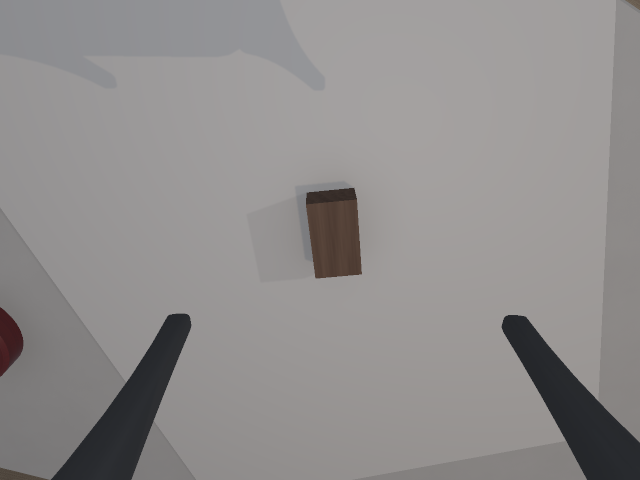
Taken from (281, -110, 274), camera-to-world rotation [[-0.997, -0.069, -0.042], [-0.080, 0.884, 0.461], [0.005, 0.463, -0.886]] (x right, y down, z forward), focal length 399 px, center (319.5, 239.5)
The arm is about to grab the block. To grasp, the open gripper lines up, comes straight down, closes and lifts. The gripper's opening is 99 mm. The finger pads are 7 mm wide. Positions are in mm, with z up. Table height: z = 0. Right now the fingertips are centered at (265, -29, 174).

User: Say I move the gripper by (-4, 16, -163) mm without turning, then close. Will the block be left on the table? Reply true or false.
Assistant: true
